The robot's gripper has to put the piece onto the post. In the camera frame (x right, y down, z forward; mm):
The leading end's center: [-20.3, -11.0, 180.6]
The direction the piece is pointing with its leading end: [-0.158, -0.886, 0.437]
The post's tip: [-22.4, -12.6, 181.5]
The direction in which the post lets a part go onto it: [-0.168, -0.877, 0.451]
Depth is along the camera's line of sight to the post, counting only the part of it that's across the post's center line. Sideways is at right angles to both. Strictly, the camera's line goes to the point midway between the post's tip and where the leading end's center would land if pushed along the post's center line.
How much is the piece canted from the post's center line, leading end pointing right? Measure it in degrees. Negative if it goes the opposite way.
1
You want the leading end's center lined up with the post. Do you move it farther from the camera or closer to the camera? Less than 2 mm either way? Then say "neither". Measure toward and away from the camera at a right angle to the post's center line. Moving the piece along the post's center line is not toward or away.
neither
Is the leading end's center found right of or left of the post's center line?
right
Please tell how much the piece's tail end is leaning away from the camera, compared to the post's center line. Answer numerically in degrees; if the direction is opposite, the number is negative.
1
